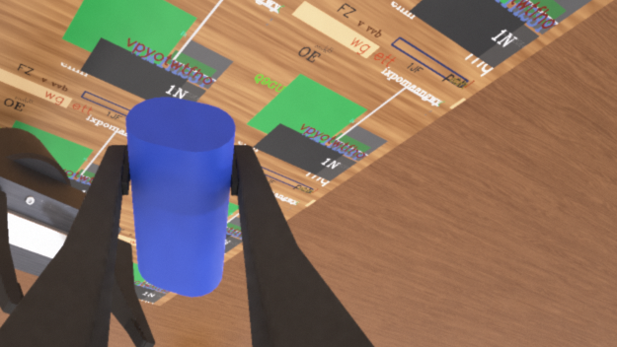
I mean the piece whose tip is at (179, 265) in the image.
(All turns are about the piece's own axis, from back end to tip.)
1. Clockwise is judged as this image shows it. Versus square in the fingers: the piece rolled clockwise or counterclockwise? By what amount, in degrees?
Clockwise, 20 degrees

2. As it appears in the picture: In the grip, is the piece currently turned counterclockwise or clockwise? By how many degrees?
Clockwise, 20 degrees
